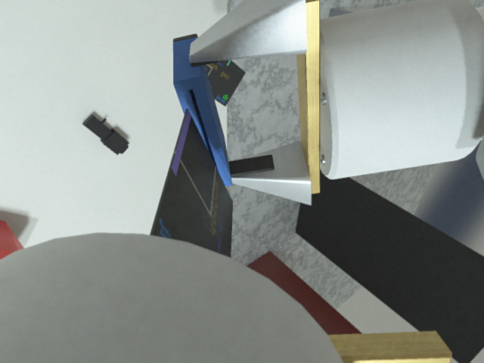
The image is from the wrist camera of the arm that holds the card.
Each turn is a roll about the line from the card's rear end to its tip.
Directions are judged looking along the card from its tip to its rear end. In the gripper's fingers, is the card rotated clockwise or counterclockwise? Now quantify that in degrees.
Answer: Clockwise, 14°
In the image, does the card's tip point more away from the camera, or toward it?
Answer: Away
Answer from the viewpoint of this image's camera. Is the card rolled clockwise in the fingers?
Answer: No
